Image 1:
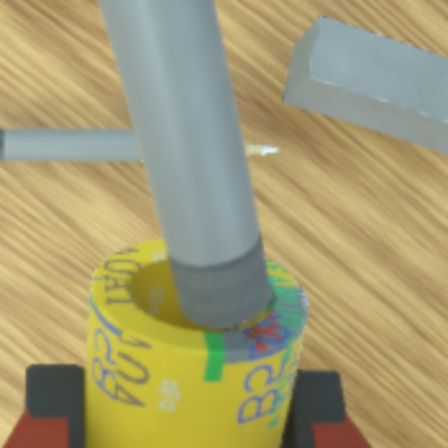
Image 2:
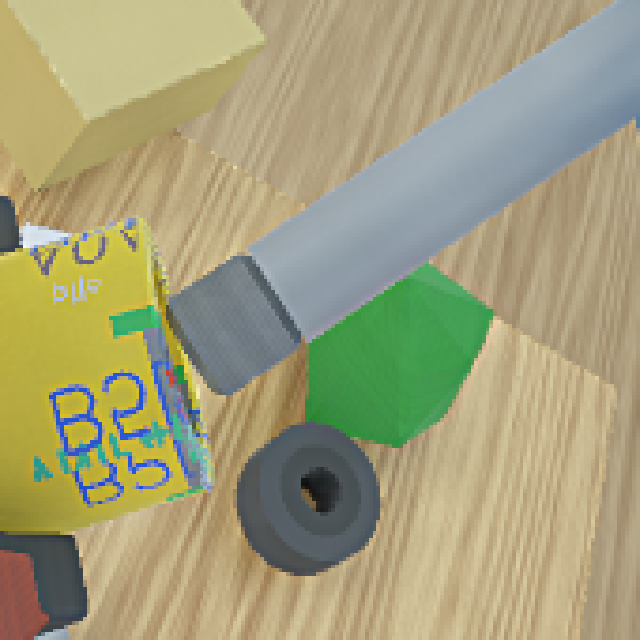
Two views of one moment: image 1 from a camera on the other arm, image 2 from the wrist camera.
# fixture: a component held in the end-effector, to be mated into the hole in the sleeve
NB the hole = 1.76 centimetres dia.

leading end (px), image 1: [226, 304]
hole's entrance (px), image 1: [200, 289]
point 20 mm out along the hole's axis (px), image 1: [218, 136]
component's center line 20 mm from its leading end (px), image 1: [194, 155]
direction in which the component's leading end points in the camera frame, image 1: [0.28, 0.73, 0.63]
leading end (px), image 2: [189, 353]
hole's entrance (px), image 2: [177, 349]
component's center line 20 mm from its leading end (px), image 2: [367, 233]
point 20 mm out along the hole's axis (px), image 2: [375, 292]
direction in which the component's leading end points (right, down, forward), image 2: [-0.83, 0.54, -0.15]
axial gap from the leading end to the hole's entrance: 1.5 mm
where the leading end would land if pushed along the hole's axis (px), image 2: [174, 358]
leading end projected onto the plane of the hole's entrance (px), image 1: [225, 314]
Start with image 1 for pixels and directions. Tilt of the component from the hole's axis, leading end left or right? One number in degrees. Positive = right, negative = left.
16
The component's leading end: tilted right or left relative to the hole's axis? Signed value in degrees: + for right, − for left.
16
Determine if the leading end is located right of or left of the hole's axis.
right
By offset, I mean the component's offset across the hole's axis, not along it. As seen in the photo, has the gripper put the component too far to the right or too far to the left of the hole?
It has put it too far to the right.
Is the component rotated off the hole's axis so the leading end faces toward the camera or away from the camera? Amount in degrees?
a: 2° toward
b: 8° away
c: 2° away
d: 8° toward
b
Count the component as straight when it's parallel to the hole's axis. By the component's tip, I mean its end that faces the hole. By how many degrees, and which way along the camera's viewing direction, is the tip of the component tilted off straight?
8° away from the camera
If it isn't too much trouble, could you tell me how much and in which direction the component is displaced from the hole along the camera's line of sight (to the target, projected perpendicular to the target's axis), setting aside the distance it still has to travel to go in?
5.0 mm toward the camera
